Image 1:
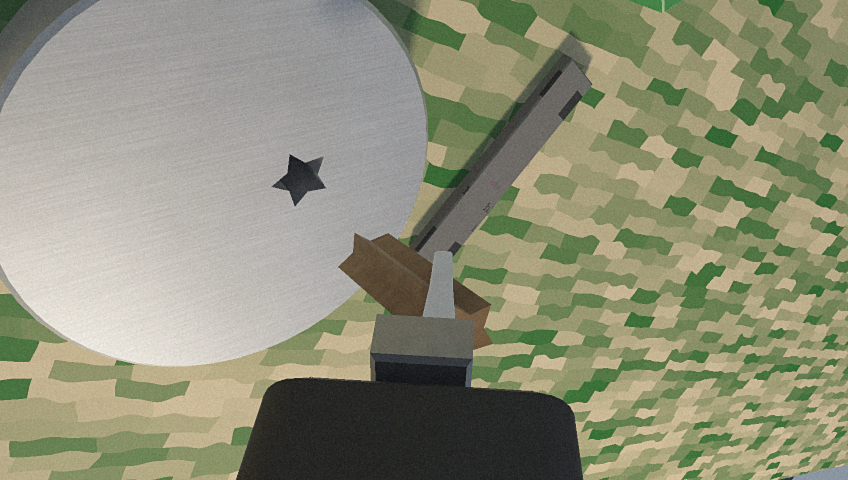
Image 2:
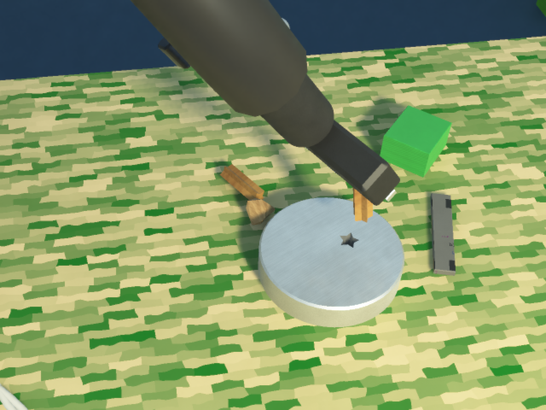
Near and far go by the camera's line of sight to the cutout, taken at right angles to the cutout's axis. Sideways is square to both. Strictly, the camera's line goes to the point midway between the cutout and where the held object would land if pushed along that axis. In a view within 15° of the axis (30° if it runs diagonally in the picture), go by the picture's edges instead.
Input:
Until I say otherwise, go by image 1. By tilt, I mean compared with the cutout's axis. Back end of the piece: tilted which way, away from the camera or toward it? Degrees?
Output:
Toward the camera, 10°

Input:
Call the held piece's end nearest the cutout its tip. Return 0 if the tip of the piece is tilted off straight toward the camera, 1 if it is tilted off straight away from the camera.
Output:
1

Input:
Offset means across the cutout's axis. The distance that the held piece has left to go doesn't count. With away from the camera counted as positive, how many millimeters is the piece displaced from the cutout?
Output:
8.4 mm
